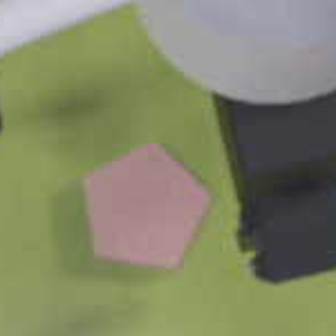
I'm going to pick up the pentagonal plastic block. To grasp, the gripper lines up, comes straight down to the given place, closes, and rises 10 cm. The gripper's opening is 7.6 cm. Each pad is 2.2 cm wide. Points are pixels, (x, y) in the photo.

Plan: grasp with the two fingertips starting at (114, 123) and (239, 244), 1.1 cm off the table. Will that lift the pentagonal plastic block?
Yes.
